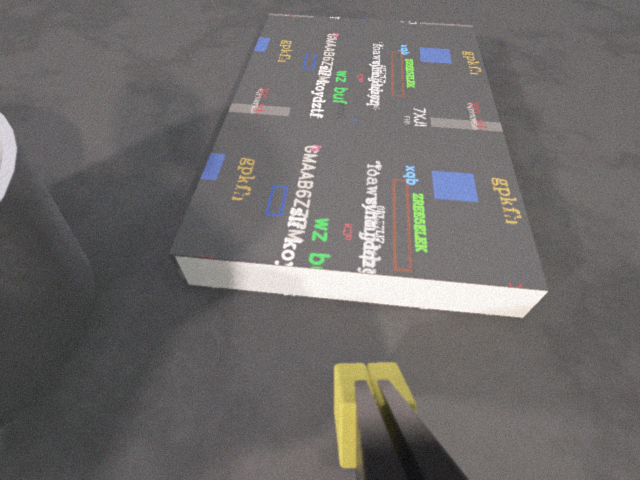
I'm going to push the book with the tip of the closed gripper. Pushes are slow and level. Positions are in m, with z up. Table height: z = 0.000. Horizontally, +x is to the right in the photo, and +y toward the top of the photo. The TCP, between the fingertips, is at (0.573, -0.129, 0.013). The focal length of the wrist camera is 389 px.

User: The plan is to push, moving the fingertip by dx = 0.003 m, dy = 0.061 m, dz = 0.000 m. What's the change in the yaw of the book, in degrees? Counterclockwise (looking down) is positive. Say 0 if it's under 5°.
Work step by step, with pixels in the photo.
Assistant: The push goes from (365, 390) to (363, 238).
In the photo, it goes mostly up.
The center of mass is at (361, 125). Projected to the push's height, it's at (362, 121).
The push's line passes through the center of mass.
Pushing up, through the center of mass, slides it with almost no turn.
Answer: 0

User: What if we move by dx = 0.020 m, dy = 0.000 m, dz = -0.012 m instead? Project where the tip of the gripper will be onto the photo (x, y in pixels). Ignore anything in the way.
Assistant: (420, 400)

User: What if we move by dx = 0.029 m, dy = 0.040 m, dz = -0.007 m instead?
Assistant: (429, 292)

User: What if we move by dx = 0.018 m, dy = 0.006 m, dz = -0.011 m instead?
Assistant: (412, 381)
